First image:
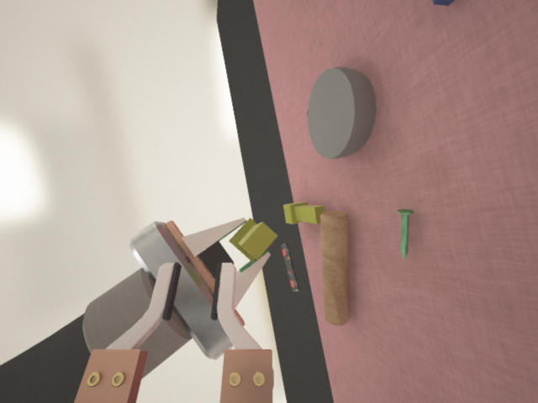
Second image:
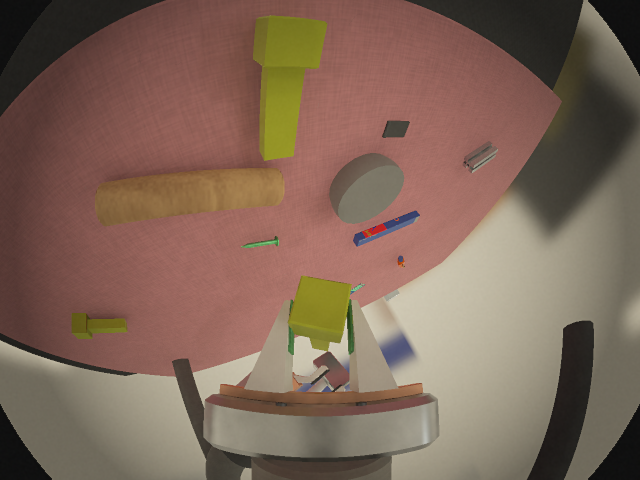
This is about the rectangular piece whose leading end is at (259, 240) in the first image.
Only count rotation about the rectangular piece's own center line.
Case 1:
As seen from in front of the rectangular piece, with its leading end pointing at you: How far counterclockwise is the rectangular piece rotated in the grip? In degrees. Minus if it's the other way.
12
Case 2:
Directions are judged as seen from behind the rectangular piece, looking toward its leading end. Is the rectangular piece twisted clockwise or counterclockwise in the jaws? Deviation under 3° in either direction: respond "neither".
Clockwise
